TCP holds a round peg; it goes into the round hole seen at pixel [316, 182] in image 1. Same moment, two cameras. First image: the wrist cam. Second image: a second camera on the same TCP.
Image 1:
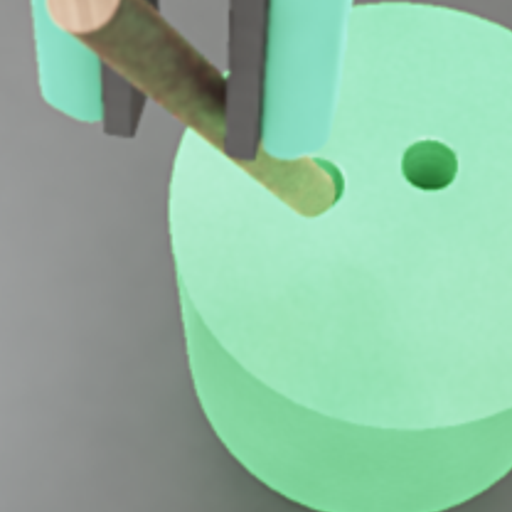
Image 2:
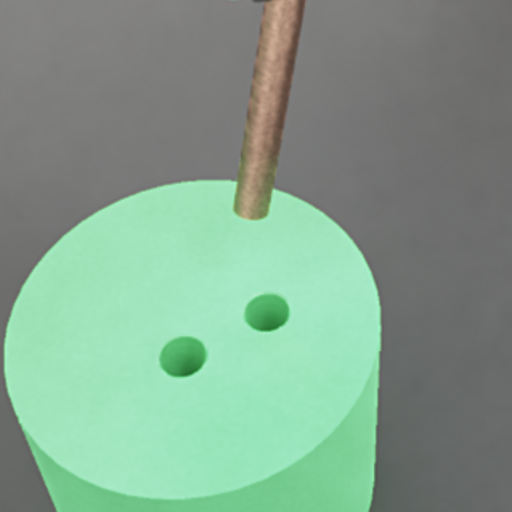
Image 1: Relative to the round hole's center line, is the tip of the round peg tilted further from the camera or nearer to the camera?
Further
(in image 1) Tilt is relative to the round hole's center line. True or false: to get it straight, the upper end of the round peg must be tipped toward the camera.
False
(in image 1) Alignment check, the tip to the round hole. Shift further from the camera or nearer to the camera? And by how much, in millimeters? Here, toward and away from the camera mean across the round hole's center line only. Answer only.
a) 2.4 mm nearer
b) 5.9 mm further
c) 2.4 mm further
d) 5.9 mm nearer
b
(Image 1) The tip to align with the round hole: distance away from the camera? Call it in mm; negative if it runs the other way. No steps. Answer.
5.9
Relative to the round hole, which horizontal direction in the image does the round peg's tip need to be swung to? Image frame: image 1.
Left
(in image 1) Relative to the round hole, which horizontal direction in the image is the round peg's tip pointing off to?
Right
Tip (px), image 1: (311, 193)
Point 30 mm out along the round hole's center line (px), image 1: (329, 3)
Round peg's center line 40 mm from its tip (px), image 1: (138, 42)
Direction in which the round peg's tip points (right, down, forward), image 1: [0.26, 0.16, 0.95]
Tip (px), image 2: (250, 210)
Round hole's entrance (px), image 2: (266, 311)
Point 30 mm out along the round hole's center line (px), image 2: (250, 118)
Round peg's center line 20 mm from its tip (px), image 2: (278, 43)
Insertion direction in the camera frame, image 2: [-0.01, 0.74, 0.67]
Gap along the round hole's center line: 10.6 mm
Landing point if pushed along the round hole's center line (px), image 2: (256, 269)
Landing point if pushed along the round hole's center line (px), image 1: (308, 243)
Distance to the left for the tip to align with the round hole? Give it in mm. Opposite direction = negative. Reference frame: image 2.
-0.7
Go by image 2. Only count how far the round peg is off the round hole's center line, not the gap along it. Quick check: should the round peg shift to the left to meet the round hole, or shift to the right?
It should shift to the right.
